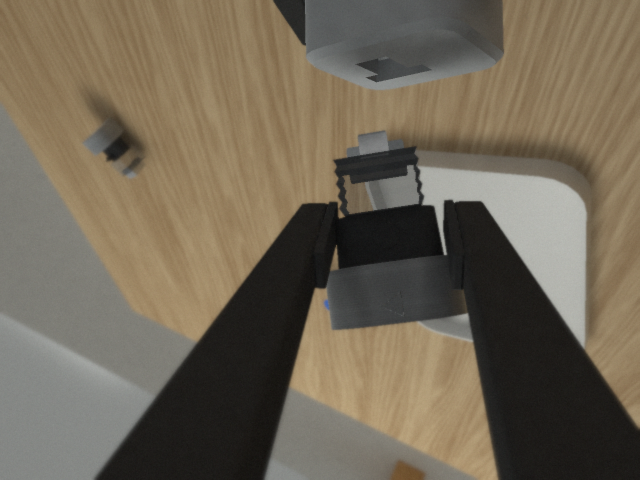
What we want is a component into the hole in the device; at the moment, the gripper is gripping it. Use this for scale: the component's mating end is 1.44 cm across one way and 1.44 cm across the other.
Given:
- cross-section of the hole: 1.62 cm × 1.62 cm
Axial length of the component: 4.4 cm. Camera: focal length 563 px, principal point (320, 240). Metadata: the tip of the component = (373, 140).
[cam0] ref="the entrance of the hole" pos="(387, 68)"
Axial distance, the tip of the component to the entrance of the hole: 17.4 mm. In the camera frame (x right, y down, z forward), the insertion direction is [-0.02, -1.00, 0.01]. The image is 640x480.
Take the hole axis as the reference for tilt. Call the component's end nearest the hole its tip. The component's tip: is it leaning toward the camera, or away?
away
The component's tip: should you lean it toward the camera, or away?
toward
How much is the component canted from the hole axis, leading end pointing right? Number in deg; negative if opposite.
-6.9
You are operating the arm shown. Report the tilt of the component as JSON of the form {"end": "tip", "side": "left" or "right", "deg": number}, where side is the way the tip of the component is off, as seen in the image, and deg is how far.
{"end": "tip", "side": "left", "deg": 6.9}
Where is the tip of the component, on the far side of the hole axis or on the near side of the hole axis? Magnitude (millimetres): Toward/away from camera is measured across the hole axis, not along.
Far side, 0.3 mm
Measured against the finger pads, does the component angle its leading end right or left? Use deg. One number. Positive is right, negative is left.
-8.0
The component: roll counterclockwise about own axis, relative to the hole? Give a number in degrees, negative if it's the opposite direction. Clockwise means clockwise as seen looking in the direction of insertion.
-28.4
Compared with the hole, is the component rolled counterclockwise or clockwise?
Clockwise
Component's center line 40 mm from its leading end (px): (396, 302)
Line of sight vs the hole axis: 72.6 deg
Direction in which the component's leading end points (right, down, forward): [-0.13, -0.99, 0.11]
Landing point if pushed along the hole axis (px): (372, 69)
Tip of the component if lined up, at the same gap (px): (388, 139)
